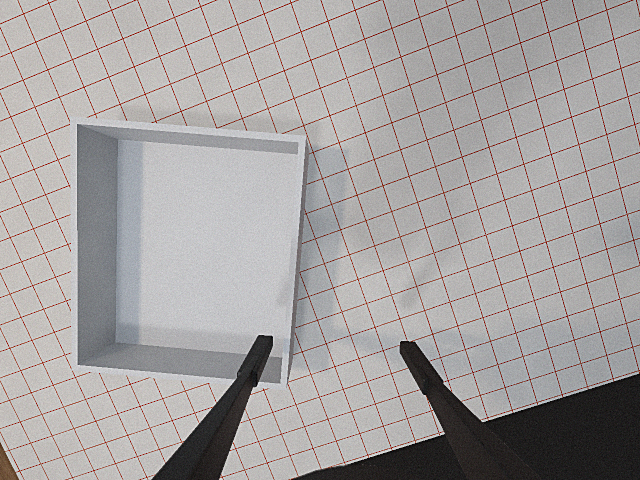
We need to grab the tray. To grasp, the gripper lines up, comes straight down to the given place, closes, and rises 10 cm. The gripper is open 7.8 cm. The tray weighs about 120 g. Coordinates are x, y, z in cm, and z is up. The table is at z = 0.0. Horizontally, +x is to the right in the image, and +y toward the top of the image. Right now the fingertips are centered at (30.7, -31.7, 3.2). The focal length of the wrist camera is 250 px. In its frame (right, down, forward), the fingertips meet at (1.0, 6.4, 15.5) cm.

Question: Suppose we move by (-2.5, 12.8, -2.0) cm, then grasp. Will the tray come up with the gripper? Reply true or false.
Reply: false

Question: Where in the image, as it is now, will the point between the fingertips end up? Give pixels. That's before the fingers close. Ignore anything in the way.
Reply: (296, 140)

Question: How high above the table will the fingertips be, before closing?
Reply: 1.2 cm

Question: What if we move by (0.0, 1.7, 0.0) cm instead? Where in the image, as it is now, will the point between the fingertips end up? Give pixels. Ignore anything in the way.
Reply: (336, 316)

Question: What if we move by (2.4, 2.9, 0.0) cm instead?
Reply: (375, 299)
